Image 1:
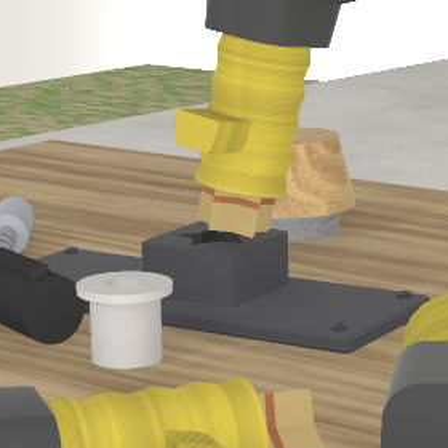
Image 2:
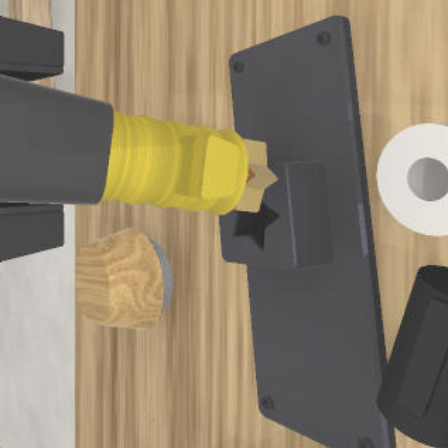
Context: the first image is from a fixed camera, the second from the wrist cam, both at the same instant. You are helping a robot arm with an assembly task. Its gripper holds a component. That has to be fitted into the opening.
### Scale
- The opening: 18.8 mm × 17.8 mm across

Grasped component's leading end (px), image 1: (232, 227)
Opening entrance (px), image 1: (215, 236)
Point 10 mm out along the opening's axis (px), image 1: (214, 197)
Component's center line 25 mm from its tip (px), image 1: (250, 128)
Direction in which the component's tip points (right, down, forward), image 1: [-0.17, 0.94, 0.29]
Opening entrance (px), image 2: (251, 215)
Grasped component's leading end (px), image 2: (255, 176)
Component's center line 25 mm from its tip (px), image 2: (171, 164)
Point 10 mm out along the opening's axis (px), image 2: (222, 217)
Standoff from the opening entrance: 4.9 mm
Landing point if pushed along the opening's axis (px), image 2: (269, 176)
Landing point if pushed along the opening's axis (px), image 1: (232, 247)
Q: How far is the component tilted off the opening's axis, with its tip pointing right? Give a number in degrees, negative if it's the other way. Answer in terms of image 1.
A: -11
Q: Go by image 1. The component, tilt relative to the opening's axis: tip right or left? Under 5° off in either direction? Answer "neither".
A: Left
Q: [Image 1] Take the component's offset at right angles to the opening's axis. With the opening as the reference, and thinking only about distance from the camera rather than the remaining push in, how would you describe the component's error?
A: Closer to the camera than the target
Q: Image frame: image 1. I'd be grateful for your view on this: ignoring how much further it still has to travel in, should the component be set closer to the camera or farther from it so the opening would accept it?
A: farther
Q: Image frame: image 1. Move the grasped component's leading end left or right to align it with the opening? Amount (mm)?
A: 4.3 mm left
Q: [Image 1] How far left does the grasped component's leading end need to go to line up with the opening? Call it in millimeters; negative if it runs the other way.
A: 4.3
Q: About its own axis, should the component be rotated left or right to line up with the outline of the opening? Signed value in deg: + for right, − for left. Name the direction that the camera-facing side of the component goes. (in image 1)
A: 7
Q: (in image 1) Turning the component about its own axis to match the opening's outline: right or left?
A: Right
